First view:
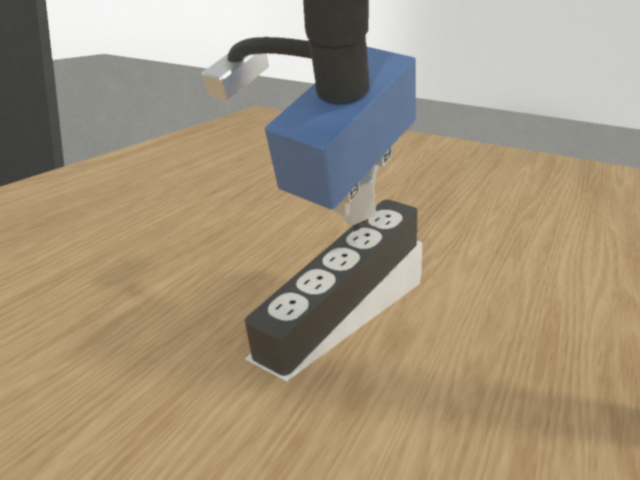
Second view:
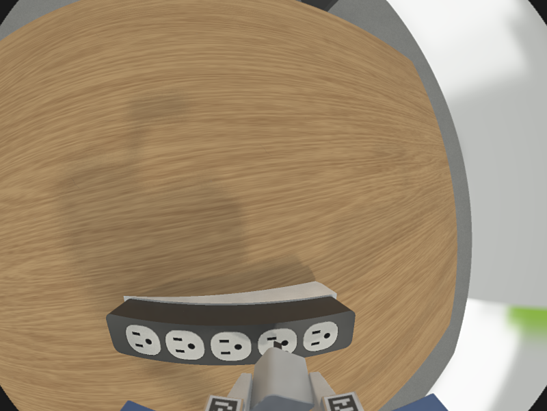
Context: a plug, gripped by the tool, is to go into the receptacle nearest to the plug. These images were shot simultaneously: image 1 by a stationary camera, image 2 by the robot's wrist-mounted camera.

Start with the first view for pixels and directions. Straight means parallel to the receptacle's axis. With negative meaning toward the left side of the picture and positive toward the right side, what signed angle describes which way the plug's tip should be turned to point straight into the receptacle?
-2°

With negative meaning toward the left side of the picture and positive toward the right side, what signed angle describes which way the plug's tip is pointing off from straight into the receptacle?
+2°

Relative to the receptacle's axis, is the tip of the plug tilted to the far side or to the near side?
far side

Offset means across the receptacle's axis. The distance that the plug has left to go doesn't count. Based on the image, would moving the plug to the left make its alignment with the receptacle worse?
Yes

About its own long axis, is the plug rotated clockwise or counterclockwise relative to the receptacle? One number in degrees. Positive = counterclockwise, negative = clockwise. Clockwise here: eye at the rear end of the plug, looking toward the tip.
-29

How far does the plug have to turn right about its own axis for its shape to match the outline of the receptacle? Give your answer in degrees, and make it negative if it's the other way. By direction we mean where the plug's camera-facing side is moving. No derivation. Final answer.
29
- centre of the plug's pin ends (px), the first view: [358, 224]
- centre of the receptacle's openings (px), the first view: [364, 237]
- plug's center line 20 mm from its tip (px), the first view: [356, 209]
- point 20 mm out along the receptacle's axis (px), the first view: [363, 220]
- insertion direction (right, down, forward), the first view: [0.08, 0.82, 0.56]
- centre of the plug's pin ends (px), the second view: [279, 350]
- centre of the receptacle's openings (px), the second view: [277, 343]
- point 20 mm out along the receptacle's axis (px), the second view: [283, 357]
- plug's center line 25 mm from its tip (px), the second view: [280, 371]
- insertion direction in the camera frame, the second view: [-0.19, 0.08, 0.98]
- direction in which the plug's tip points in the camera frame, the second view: [0.00, 0.00, 1.00]
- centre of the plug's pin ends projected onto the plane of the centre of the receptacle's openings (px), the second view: [275, 340]
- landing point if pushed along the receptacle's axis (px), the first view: [358, 237]
